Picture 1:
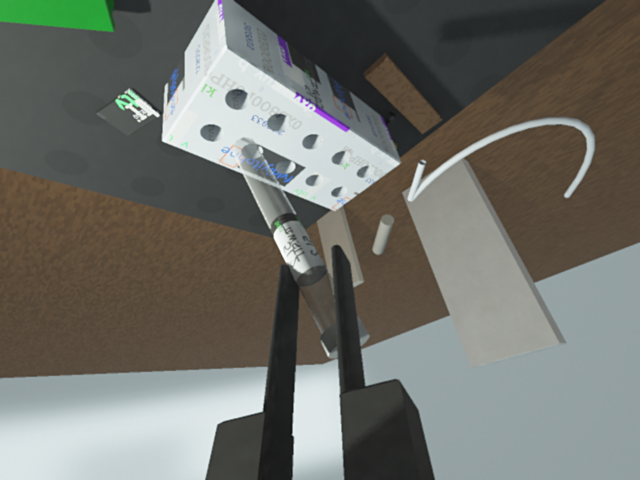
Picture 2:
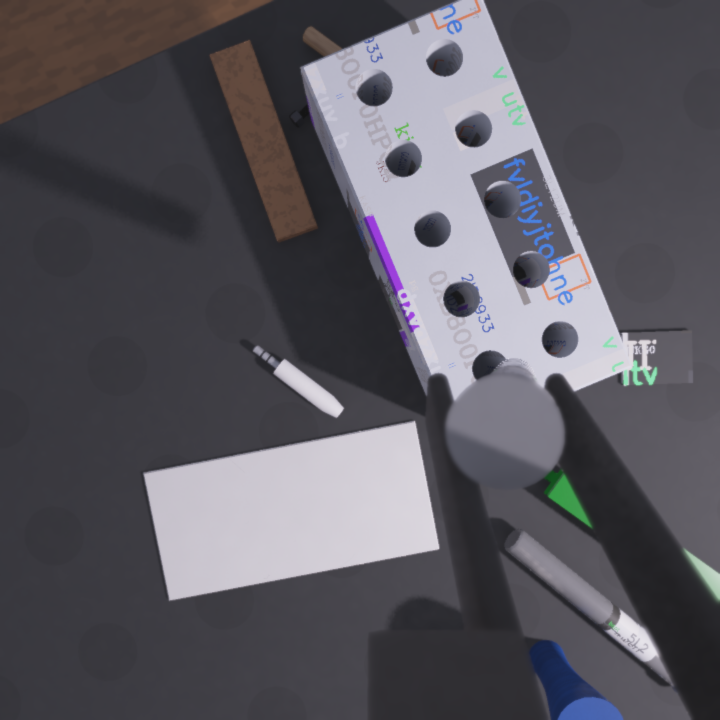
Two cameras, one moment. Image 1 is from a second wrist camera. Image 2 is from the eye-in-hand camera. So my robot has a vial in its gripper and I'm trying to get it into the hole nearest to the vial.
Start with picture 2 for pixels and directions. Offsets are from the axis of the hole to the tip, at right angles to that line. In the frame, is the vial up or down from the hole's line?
It's down from the line in the frame.
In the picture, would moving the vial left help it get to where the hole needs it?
No
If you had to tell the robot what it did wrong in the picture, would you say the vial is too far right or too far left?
I'd say it's too far left.
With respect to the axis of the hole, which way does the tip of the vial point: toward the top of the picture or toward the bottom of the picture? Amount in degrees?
1° up
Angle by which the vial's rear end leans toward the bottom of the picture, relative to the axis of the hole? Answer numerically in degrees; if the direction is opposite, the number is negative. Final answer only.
1
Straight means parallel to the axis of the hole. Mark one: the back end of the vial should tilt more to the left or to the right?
right
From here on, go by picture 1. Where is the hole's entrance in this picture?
(237, 99)
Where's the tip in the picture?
(243, 147)
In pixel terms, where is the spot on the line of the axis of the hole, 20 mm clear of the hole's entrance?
(240, 125)
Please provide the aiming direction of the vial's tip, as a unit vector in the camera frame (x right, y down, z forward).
[-0.42, -0.72, 0.55]
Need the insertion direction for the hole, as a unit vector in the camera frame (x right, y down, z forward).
[-0.18, -0.85, 0.49]
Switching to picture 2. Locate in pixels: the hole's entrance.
(490, 368)
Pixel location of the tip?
(514, 377)
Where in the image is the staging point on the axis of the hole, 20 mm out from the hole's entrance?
(504, 371)
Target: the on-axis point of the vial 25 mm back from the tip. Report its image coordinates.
(513, 383)
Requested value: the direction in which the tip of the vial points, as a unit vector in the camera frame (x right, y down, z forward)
[0.27, -0.04, 0.96]
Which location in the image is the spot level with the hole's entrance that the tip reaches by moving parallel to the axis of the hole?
(487, 371)
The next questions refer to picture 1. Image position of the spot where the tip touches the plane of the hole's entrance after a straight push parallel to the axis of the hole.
(238, 97)
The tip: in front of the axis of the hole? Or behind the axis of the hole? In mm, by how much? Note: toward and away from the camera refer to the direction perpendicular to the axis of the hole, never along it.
1.5 mm in front
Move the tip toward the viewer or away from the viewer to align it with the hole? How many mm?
1.5 mm away
